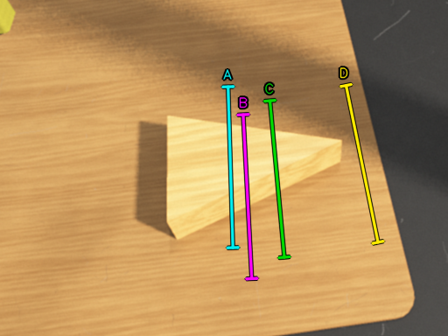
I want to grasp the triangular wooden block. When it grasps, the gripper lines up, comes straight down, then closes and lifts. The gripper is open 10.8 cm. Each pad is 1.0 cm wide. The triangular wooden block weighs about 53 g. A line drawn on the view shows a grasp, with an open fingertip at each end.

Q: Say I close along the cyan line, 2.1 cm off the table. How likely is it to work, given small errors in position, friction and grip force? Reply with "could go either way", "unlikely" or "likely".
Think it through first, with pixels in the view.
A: Open fingertips: [228, 86] and [232, 247]
Way in: clear.
The fingers overlap it by 0.4 cm from their tips.
Width at the pads: 4.8 cm
Once gripped, the pads press on it about 20° from head-on.
Weight: about 53 g
Center of mass: [229, 167], 0.2 cm horizontally from the middle of where it's gripped
The pads can hold that.
Answer: likely
